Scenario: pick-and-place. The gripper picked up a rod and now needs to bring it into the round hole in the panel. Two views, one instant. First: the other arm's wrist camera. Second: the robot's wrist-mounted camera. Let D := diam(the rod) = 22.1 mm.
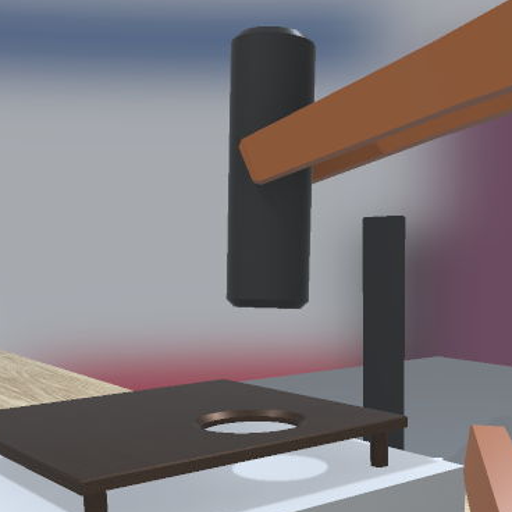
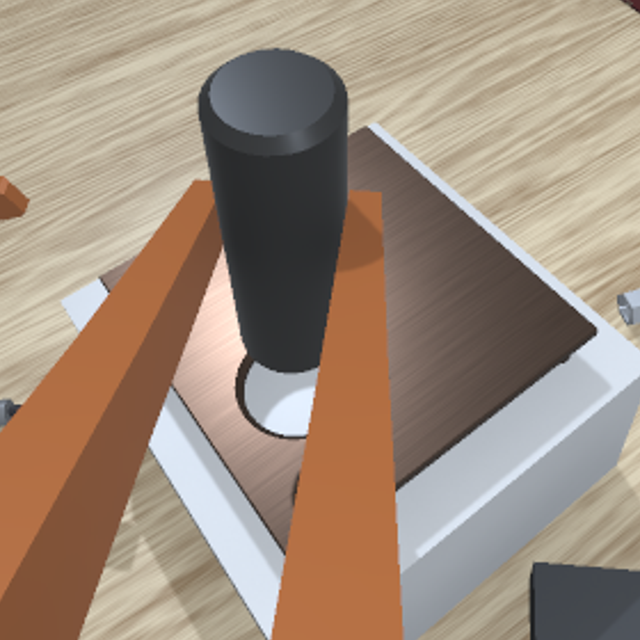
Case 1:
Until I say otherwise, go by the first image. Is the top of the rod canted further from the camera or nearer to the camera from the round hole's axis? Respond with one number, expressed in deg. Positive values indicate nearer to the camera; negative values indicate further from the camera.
-4.9
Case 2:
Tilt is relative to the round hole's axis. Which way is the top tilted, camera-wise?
Away from the camera.
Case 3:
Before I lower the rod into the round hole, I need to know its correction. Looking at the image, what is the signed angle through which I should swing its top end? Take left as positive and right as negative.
2.9°
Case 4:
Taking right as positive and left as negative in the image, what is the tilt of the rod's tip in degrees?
-2.9°
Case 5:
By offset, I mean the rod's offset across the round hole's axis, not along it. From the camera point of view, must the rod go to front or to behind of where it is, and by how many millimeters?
To front, 3 mm
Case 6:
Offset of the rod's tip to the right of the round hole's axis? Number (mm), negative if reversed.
+5
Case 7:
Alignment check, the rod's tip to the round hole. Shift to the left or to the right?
Left
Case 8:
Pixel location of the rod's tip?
(267, 307)
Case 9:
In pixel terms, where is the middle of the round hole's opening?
(250, 420)
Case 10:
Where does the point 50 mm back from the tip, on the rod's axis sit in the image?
(271, 115)
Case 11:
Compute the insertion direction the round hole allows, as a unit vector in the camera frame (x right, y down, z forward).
[0.02, 0.98, 0.20]
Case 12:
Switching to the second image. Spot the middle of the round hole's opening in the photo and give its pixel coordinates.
(298, 379)
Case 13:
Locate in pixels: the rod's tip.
(293, 330)
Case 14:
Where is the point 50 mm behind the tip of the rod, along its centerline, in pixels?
(280, 176)
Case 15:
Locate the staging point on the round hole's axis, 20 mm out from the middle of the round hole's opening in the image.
(287, 334)
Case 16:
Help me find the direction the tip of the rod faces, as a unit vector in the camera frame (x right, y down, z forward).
[-0.03, 0.63, 0.78]
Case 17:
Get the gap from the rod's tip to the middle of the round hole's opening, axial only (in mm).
30 mm
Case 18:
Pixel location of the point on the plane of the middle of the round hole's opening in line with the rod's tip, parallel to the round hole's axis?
(310, 399)
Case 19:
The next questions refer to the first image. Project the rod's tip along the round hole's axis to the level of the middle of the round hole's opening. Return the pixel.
(270, 417)
